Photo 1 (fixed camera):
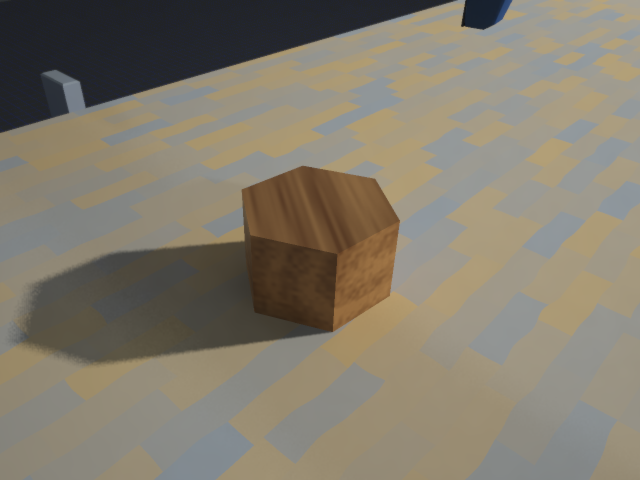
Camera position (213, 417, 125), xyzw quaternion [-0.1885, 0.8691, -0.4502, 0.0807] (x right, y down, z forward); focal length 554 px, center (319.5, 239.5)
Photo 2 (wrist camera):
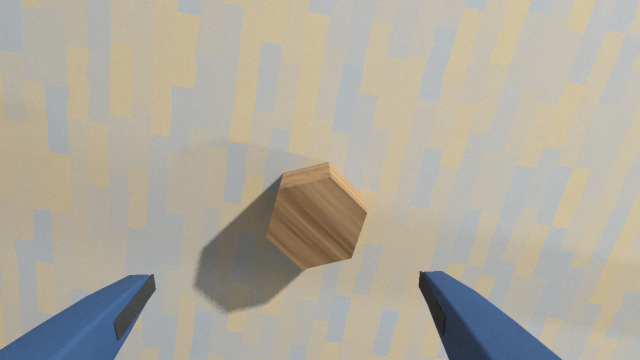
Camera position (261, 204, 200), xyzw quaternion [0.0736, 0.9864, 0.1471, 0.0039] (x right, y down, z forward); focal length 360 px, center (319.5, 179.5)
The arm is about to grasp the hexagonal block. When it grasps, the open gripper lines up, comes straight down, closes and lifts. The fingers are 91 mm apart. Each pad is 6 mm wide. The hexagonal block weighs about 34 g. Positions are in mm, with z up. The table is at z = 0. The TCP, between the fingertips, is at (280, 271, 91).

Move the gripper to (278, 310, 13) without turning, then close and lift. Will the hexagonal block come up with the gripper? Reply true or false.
false

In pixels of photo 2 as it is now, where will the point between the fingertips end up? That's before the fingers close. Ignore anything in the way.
(313, 263)

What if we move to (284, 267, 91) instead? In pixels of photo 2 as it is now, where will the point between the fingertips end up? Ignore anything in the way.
(275, 271)

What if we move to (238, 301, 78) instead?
(408, 312)
